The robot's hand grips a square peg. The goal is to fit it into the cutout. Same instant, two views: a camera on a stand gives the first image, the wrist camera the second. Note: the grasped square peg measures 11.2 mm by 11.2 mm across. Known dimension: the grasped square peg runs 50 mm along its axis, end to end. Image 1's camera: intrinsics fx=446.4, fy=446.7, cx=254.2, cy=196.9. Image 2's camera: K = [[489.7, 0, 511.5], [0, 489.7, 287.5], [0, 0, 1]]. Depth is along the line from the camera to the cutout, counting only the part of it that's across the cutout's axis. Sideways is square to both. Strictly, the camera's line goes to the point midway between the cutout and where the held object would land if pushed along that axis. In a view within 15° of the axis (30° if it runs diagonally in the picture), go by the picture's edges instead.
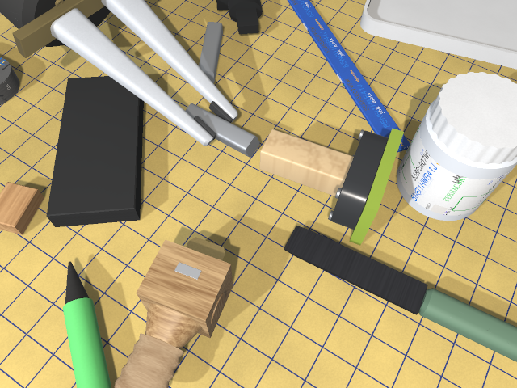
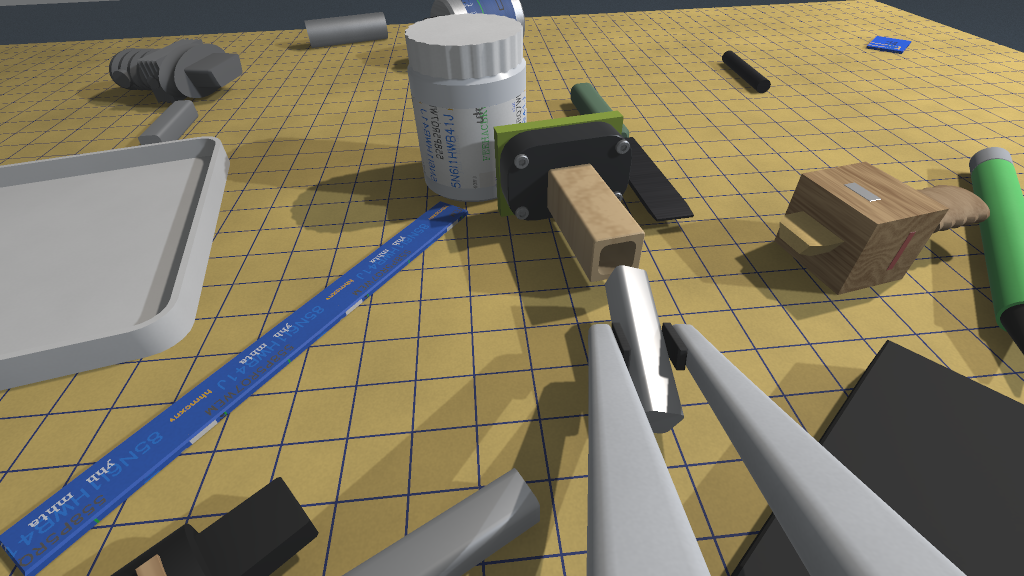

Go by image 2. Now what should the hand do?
Swing the square peg's rear end 15 deg to the right, pivoting on its tip. Twist it 17 deg anticlockwise, as seen from its rear end. Shift the square peg 1.4 mm to the right and 1.9 mm toward the viewer. Then guide it straight in.
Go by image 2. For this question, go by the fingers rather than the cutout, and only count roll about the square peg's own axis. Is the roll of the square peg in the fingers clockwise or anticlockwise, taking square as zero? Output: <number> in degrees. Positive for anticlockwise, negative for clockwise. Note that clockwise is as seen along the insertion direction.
-18
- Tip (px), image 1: [252, 146]
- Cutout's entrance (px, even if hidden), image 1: [265, 149]
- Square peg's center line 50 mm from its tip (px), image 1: [190, 113]
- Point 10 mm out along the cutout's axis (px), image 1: [249, 143]
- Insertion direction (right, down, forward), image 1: [0.92, 0.34, -0.19]
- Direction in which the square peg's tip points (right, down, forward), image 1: [0.79, 0.46, -0.40]
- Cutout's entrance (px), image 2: [617, 258]
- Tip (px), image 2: [625, 279]
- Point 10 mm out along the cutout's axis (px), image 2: [629, 276]
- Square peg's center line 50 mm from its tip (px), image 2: [656, 421]
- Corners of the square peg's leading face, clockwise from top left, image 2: [617, 264], [649, 271], [633, 293], [602, 286]
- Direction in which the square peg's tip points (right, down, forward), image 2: [-0.01, -0.75, 0.66]
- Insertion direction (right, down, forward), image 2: [-0.25, -0.64, 0.73]
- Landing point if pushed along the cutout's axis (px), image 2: [615, 263]
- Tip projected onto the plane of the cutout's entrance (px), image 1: [265, 151]
